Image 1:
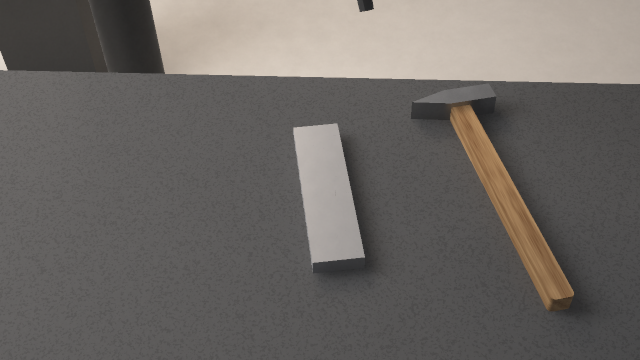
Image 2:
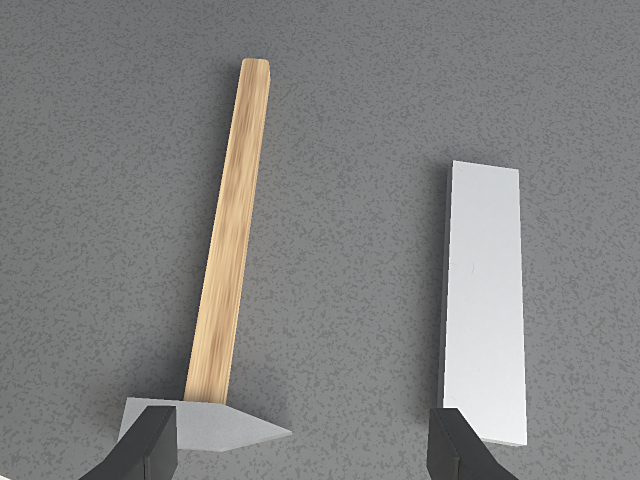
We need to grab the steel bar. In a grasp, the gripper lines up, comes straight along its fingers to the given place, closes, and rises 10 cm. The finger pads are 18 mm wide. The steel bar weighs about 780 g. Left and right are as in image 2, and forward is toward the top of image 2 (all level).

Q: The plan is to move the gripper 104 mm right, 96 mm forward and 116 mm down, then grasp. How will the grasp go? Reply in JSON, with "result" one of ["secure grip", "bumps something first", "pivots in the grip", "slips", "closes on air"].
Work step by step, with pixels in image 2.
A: Open fingertips: (420, 274) and (540, 276)
Their height above the table: 12 mm
Way in: clear.
The fingers overlap it by 8 mm from their tips.
Width at the pads: 45 mm
Once gripped, the pads press on it about 10° from head-on.
Weight: about 780 g
Center of mass: (481, 288)
The pads can hold that.
Answer: {"result": "secure grip"}

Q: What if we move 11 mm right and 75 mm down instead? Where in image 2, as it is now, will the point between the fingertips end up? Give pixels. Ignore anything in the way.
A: (329, 448)

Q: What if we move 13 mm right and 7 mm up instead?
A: (349, 433)

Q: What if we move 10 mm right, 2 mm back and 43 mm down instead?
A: (330, 449)
